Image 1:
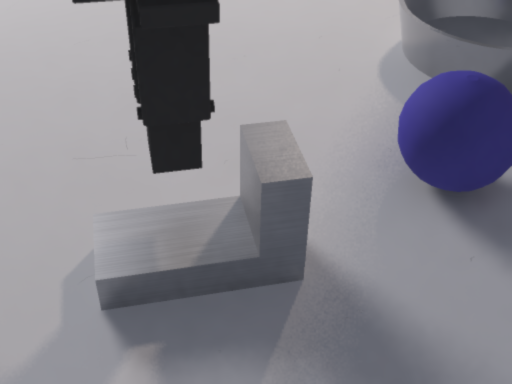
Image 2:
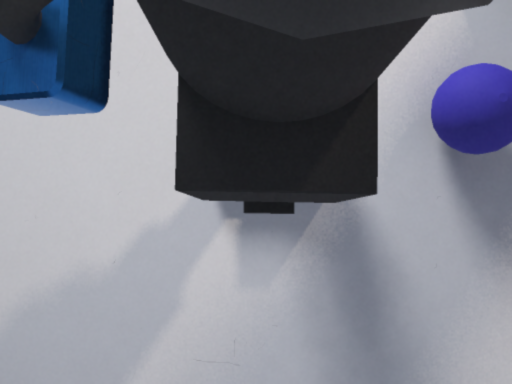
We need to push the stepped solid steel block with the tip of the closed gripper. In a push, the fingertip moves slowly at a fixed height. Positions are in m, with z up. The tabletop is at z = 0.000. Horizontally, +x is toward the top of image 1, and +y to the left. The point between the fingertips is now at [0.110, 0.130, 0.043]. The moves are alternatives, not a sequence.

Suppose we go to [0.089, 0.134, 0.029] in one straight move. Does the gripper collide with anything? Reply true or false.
false

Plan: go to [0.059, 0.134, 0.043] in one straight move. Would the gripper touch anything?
No

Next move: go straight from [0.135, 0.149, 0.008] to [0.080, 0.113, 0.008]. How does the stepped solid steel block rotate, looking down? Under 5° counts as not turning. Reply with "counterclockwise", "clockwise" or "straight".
counterclockwise

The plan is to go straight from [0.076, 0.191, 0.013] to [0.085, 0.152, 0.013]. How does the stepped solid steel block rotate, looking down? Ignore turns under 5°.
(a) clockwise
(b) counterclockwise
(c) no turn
c

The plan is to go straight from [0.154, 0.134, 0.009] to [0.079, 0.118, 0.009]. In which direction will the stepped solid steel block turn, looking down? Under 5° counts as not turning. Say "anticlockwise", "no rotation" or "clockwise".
anticlockwise

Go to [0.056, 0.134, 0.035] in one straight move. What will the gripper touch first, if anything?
Nothing
